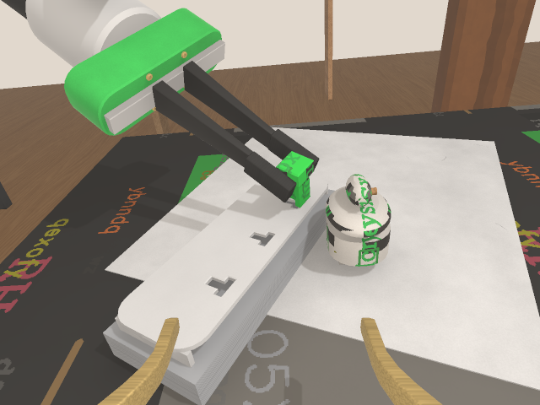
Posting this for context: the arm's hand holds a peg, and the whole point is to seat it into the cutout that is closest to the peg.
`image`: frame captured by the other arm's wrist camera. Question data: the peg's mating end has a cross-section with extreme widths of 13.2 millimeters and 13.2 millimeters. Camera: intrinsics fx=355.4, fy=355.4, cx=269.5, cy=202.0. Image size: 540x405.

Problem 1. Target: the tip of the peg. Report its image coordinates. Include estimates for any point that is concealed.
(298, 198)
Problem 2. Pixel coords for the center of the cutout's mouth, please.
(292, 201)
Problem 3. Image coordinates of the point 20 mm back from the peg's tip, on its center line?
(296, 180)
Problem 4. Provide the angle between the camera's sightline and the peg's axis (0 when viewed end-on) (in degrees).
41.0 degrees
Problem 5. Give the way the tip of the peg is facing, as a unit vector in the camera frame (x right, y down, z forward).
[0.12, 0.65, 0.75]
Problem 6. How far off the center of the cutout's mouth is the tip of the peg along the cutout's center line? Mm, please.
3.6 mm
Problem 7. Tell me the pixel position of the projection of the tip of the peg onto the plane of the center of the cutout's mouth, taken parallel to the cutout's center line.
(298, 202)
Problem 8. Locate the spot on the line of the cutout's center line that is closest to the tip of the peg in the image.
(292, 197)
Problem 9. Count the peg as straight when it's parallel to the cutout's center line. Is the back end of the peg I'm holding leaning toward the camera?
Yes.
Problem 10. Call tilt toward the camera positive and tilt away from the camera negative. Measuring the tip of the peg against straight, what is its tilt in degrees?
-17.4°
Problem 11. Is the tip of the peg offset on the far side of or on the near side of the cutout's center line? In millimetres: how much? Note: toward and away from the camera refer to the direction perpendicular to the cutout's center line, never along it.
Near side, 2.2 mm
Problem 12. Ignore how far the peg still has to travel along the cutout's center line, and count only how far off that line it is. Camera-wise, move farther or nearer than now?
Farther
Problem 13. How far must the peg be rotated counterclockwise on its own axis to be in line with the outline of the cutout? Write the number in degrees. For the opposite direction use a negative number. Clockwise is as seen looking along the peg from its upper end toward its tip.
10.6
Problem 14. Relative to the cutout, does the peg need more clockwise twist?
No.
